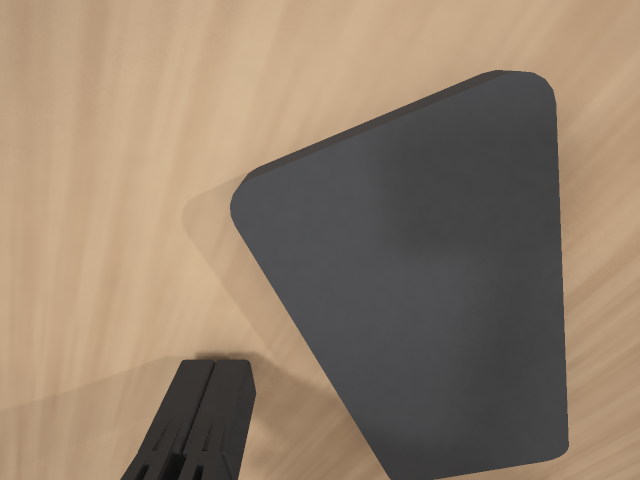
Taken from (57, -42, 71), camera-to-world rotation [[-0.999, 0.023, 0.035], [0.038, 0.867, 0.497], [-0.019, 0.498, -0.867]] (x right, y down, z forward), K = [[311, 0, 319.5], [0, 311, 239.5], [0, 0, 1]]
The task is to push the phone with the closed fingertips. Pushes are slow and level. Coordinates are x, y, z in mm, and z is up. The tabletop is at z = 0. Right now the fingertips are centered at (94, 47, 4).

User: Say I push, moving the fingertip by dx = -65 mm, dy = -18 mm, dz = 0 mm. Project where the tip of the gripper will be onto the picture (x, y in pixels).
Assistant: (423, 335)

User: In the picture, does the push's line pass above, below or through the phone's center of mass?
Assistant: Above it

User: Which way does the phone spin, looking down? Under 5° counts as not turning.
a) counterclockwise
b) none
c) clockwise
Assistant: c
